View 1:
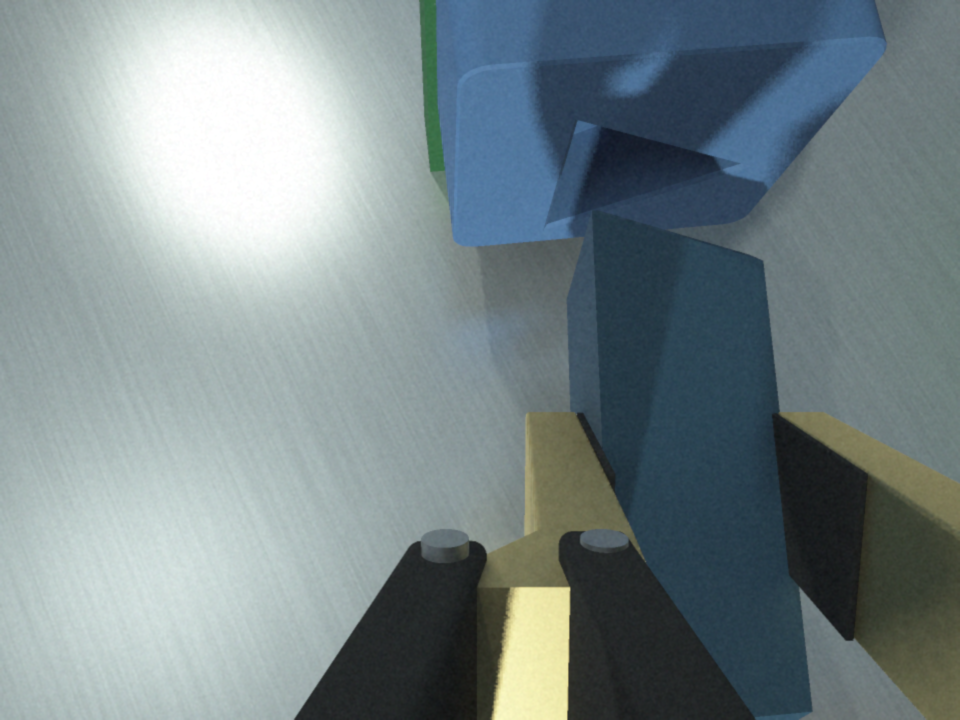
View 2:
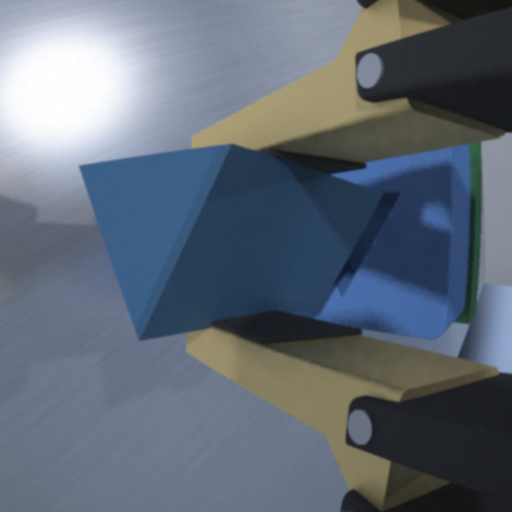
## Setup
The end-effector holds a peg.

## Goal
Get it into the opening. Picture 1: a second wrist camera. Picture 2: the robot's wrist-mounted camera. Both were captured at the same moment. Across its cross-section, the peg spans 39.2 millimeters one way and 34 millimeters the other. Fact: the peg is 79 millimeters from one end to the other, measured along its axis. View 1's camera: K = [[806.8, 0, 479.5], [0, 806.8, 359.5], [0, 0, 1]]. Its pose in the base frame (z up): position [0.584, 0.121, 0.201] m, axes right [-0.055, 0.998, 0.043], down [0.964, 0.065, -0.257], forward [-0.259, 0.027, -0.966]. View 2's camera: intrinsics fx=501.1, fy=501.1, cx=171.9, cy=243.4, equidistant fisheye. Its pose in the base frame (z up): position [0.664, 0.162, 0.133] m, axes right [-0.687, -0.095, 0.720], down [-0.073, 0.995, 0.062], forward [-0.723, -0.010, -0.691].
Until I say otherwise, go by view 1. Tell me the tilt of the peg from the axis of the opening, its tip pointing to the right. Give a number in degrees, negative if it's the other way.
6
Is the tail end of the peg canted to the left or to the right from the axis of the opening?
left
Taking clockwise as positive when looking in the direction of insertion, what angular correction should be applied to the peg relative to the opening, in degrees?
2°
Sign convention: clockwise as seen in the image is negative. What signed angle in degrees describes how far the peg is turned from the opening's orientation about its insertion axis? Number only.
2
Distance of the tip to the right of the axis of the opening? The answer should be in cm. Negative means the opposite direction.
0.1
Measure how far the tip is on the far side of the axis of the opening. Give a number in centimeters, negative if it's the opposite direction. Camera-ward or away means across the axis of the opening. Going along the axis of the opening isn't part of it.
-0.1
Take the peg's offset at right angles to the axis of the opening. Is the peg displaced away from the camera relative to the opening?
No
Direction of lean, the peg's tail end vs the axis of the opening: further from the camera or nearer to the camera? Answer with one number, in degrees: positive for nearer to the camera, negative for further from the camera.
4
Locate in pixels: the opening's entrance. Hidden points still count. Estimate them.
[622, 177]
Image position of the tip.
[639, 254]
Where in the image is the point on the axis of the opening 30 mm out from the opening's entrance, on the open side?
[648, 327]
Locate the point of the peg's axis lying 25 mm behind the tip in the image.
[647, 386]
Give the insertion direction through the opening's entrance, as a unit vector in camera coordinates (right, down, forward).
[-0.11, -0.96, 0.25]
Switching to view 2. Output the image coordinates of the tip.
[323, 232]
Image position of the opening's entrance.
[341, 227]
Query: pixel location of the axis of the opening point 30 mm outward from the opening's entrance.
[298, 235]
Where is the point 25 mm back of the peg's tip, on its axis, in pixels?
[284, 228]
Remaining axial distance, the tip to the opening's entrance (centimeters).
1.6 cm
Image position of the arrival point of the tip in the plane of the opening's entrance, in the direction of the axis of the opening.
[345, 228]
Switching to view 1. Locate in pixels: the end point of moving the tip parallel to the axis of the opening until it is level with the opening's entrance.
[624, 173]
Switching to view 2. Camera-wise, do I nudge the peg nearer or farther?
farther
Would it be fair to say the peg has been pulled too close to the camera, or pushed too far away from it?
pulled
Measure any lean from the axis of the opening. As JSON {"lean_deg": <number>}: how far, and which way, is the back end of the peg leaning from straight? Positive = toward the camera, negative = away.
{"lean_deg": 3}
